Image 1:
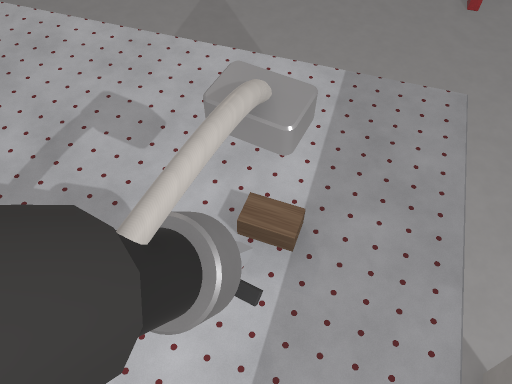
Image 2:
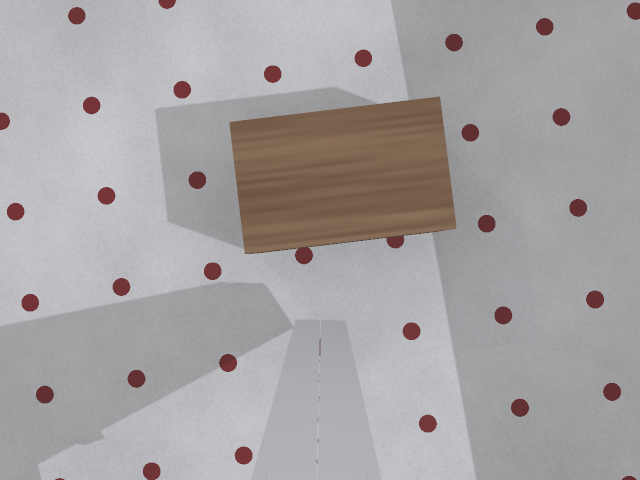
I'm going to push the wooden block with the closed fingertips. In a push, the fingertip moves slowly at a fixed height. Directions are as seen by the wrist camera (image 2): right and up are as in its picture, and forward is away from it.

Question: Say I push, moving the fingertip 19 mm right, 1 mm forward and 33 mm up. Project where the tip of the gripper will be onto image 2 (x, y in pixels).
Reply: (394, 200)

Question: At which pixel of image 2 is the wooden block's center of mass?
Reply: (340, 181)

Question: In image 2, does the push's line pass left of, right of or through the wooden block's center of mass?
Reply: Right of it

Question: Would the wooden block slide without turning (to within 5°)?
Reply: No

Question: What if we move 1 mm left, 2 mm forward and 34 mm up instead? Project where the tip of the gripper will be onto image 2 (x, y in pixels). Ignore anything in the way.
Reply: (314, 197)
